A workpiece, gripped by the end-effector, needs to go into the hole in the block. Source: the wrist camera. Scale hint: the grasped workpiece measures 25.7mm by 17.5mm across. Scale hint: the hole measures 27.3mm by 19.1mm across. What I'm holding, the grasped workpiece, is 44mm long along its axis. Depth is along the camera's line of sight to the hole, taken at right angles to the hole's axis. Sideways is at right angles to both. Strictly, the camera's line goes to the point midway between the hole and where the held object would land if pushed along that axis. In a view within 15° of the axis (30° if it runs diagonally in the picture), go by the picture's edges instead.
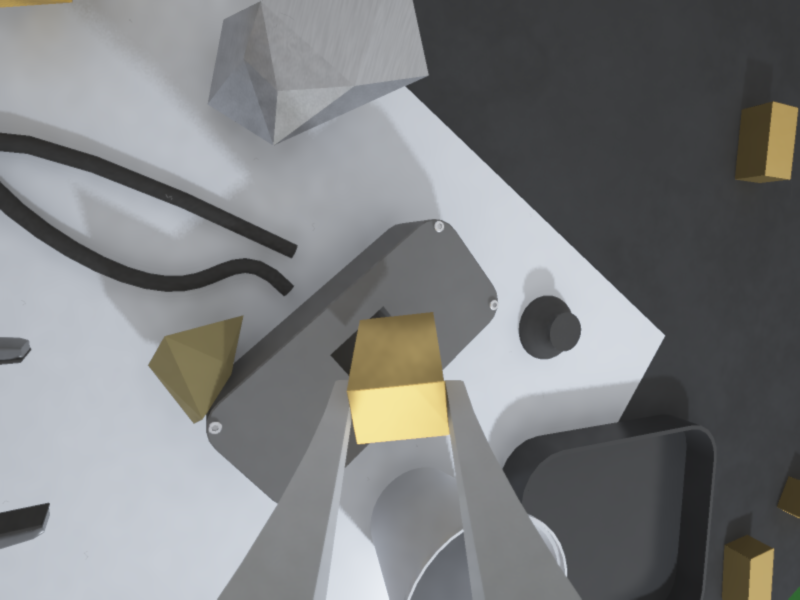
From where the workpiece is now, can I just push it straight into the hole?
No. Swing the workpiece's tail end 26 degrees toward the top of the picture and 11 degrees away from the viewer, pivoting on its tip. Twist it 29 degrees anticlockwise, as seen from its tail end. Move the workpiece 7.9 mm toward the bottom of the picture and 0.9 mm toward the viewer. Then push it straight in.
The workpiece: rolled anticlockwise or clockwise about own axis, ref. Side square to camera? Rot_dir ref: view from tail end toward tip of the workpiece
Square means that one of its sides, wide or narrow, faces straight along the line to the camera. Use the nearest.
Anticlockwise
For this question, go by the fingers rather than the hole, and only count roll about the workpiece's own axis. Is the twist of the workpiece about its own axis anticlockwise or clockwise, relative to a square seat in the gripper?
Anticlockwise
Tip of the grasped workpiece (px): (399, 337)
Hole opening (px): (372, 348)
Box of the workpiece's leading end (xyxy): [359, 311, 437, 363]
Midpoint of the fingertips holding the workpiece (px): (399, 386)
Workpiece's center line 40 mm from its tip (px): (399, 405)
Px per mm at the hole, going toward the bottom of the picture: 2.6
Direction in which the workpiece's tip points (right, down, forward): [0.00, -0.39, 0.92]
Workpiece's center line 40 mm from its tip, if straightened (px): (455, 363)
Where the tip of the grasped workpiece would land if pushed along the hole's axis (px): (384, 330)
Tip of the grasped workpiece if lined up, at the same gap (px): (386, 356)
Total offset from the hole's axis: 8.0 mm
